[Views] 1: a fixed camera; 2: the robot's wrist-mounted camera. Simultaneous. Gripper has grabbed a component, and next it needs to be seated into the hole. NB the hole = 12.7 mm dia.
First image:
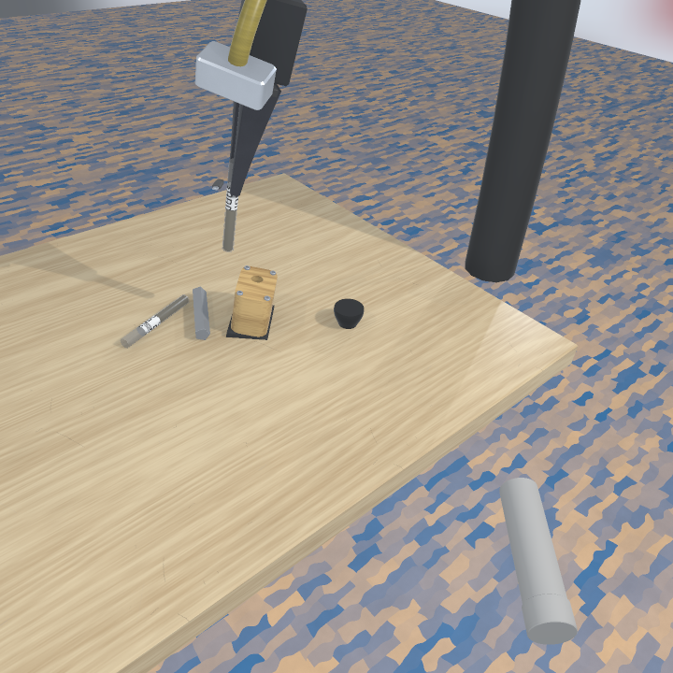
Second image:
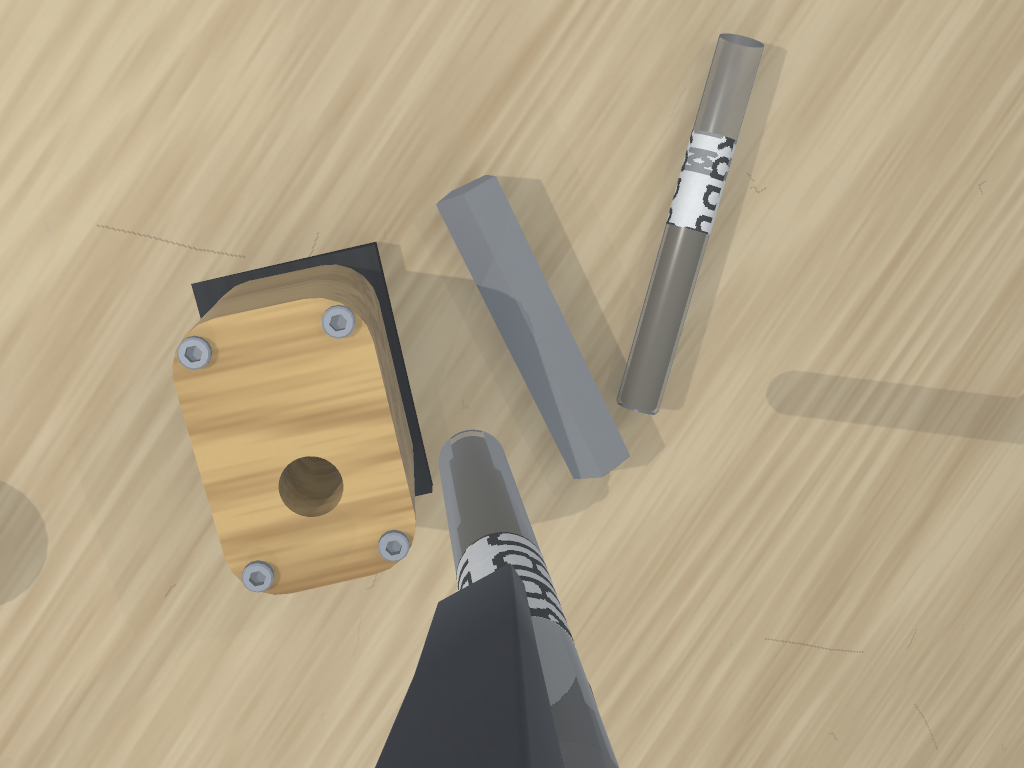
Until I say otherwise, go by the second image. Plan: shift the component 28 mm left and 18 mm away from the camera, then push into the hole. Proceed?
Yes. It's already straight, so go ahead.
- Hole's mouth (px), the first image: [257, 279]
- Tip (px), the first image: [227, 249]
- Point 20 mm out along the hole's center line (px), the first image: [259, 263]
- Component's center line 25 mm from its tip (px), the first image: [229, 227]
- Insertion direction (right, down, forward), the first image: [-0.20, 0.76, 0.62]
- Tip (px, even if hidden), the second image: [471, 460]
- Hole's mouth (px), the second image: [311, 486]
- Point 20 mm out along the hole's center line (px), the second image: [302, 523]
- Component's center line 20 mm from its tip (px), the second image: [482, 501]
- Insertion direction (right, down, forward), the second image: [-0.10, -0.24, 0.97]
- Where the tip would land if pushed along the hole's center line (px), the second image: [460, 405]
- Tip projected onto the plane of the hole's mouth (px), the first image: [224, 278]
